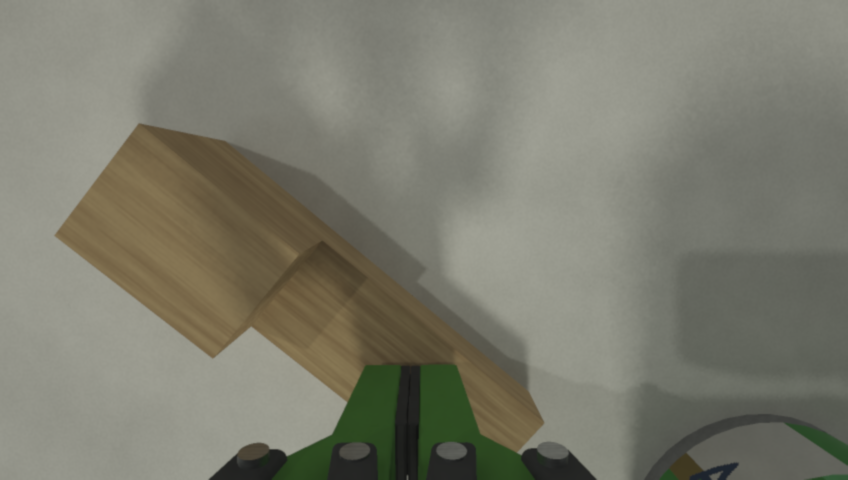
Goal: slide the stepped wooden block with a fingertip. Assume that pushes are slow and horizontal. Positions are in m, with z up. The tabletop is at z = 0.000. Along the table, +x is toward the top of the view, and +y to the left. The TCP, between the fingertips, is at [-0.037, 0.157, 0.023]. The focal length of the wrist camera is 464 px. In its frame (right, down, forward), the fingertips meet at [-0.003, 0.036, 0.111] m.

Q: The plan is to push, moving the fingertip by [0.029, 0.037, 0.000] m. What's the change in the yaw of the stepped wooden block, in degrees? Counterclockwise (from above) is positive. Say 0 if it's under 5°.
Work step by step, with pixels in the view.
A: The push goes from [411, 392] to [251, 272].
In the view, it goes mostly left.
The center of mass is at [309, 296]. Projected to the push's height, it's at [300, 305].
The push's line passes through the center of mass.
Pushing left, through the center of mass, slides it with almost no turn.
Answer: 0
